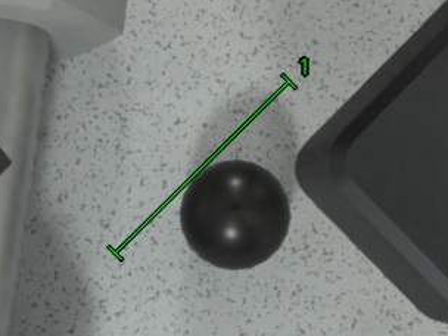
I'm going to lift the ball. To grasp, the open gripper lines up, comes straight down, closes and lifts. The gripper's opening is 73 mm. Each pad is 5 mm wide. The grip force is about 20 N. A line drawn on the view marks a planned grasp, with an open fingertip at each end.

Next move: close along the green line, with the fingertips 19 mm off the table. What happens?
A finger catches its edge, and pushes it aside.
